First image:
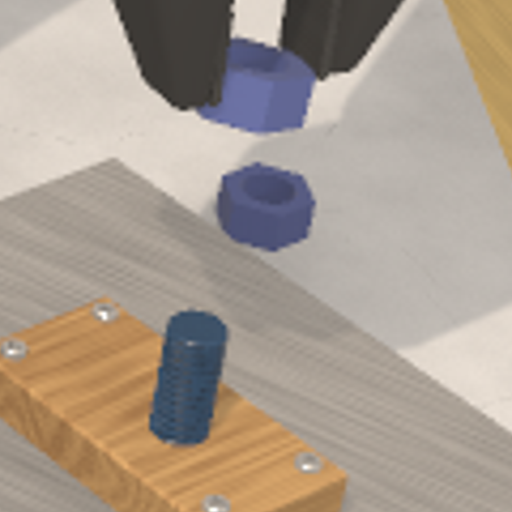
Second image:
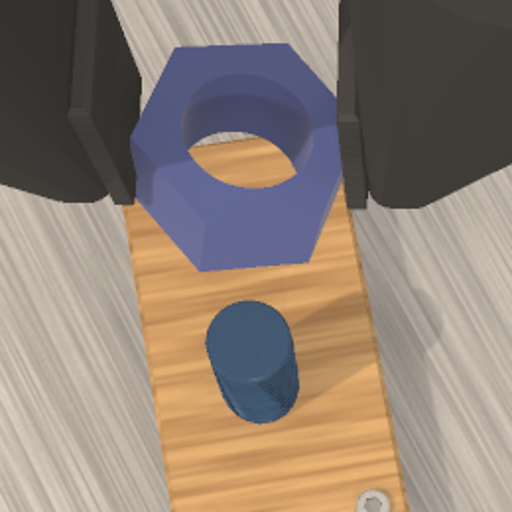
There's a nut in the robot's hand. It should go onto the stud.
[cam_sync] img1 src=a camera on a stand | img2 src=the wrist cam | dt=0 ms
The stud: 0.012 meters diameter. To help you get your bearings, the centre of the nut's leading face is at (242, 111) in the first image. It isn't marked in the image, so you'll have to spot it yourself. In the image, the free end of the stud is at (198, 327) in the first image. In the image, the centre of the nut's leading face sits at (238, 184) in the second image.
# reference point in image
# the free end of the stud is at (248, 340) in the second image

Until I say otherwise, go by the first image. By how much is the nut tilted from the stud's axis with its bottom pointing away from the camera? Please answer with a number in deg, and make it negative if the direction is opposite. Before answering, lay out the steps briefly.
Bottom at (242, 111)
10 mm back along its center line: (255, 59)
If it were straight, that would be at (251, 63)
The difference has a component of 5.6 px away from the camera
At about 2.82 px/mm, that's 5.6 / 2.82 = 2.0 mm
Its top leans asin(2.0 / 10) = 12° that way, so its bottom points toward the camera
Answer: -12

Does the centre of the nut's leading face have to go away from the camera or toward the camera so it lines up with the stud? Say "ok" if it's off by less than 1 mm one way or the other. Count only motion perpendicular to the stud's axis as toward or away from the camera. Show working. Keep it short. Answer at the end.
The first image: bottom at (242, 111), stud at (198, 327)
The second image: bottom at (238, 184), stud at (248, 340)
Let g be the gap along the axis, d the offset away from the first image's camera, and s the offset to the right in the first image
s ≈ 0.3 mm
In the first image it looks 39.3 mm out along the axis: 0.82 g + 0.57 d = 39.3
In the second image it looks 3.0 mm across the axis (right is positive): 0.81 d + 0.58 s = 3.0
Solving: g = 45.5 mm, d = 3.5 mm
Answer: Toward

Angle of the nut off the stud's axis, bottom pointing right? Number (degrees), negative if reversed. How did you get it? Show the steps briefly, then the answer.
Bottom at (242, 111)
10 mm back along its center line: (255, 59)
If it were straight, that would be at (251, 63)
The difference has a component of 2.9 px right
At about 5.71 px/mm, that's 2.9 / 5.71 = 0.5 mm
Its top leans asin(0.5 / 10) = 3° that way, so its bottom points left
Answer: -3

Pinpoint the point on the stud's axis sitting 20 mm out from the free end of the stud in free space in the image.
(215, 238)

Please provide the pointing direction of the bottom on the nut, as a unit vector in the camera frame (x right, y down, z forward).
[-0.15, 0.89, 0.44]

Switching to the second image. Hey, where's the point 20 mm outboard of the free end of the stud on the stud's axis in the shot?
(235, 290)

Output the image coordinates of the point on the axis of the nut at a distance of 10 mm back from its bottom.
(247, 131)

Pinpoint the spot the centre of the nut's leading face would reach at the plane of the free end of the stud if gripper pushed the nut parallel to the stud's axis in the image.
(267, 322)

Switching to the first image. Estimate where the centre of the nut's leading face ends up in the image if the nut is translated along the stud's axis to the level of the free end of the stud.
(202, 316)

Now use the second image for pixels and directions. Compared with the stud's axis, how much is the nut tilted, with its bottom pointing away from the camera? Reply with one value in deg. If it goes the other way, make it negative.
-5

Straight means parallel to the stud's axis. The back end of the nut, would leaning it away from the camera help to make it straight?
No
